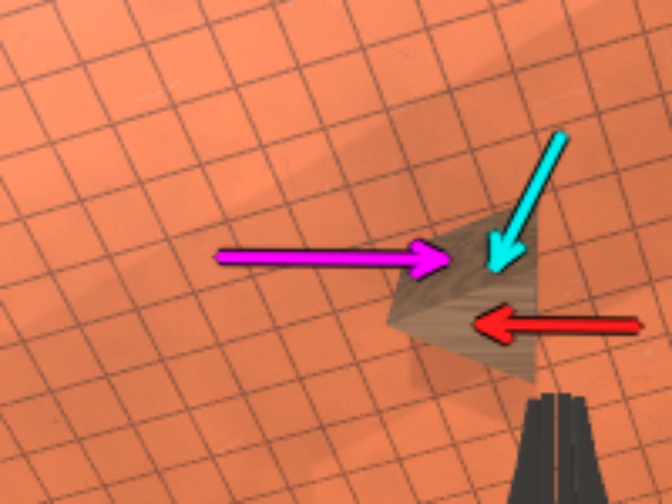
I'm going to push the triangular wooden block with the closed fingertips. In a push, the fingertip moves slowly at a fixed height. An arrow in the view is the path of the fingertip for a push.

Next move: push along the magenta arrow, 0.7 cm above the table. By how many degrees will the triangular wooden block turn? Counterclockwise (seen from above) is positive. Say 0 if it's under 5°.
0
